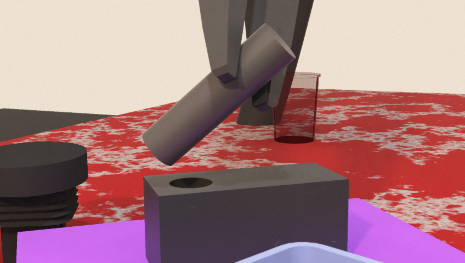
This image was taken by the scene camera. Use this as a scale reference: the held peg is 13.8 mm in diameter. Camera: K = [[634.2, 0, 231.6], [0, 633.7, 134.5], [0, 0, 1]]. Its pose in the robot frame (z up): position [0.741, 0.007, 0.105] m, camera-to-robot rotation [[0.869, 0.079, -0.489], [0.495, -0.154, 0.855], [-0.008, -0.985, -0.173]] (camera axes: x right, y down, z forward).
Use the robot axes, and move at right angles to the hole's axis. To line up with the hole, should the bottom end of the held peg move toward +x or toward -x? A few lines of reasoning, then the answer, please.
Move to the right ≈ 10.2 mm, along [0.82, 0.57, 0.00]
Move further from the camera ≈ 2.8 mm, along [-0.57, 0.82, 0.00]
x: 10.2 × 0.82 + 2.8 × -0.57 = 6.8 mm
Final answer: +x
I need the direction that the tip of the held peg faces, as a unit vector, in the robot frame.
[-0.71, -0.24, -0.66]
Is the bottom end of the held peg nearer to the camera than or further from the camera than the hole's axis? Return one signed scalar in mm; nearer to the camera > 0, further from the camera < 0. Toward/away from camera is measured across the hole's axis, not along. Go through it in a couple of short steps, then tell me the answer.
Tip at (158, 148), hole at (190, 182)
Gap along the axis ≈ 12.1 mm
Pushed straight in, it lands at (159, 185)
Its miss has a component of 2.2 px nearer to the camera
Scale that way ≈ 0.77 px/mm
Offset = 2.2 / 0.77 = 2.9 mm
Final answer: 2.9
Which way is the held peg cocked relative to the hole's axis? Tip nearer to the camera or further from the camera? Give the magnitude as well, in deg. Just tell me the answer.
18 degrees further
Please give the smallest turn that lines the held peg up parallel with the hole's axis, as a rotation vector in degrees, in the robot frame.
[16, -46, 0]
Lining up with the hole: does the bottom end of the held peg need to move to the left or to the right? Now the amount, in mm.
10.2 mm right
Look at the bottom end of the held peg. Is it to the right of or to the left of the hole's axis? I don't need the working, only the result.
left
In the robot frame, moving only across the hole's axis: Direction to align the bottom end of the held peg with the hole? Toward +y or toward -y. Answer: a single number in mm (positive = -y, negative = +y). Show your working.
Move to the right ≈ 10.2 mm, along [0.82, 0.57, 0.00]
Move further from the camera ≈ 2.8 mm, along [-0.57, 0.82, 0.00]
y: 10.2 × 0.57 + 2.8 × 0.82 = 8.1 mm
Final answer: -8.1
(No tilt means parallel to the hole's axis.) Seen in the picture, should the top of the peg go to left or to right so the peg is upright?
left
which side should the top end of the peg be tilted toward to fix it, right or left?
left
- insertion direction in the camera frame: [0.01, 0.98, 0.17]
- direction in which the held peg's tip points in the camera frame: [-0.73, 0.63, 0.25]
